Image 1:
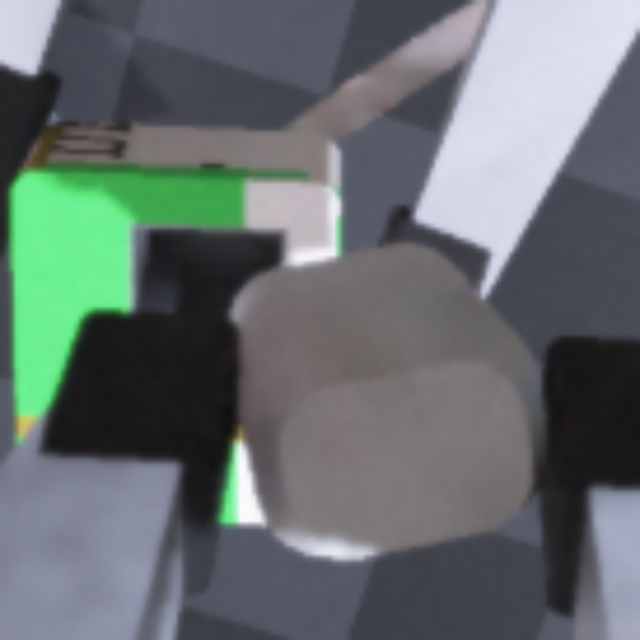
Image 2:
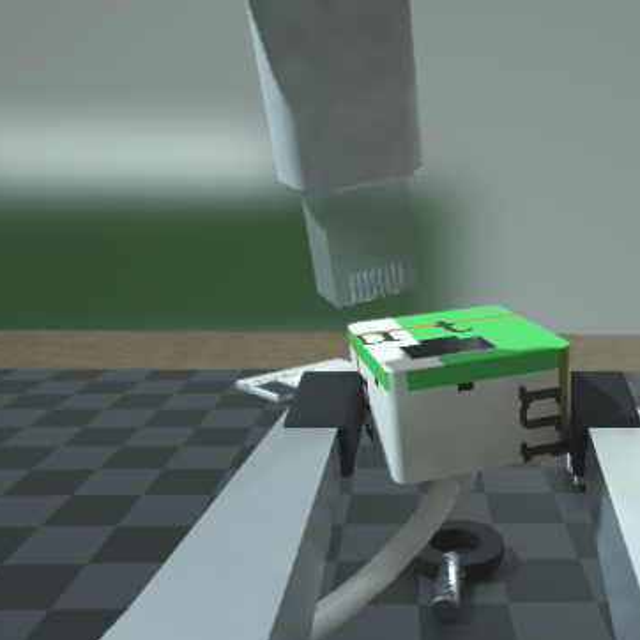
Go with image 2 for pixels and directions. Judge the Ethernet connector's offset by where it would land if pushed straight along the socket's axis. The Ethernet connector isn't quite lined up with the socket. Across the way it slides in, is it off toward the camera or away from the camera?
toward
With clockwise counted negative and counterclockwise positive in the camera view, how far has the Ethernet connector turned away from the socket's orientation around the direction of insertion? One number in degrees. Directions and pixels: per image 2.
+13°
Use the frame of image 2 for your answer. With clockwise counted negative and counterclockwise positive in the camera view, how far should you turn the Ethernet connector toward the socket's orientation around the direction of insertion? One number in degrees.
-13°
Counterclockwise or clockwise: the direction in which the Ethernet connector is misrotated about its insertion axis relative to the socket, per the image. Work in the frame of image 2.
counterclockwise
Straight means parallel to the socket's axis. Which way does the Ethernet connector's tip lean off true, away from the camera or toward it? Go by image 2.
Away
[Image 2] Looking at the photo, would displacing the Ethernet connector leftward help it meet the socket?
No
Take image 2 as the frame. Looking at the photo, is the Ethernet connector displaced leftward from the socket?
Yes
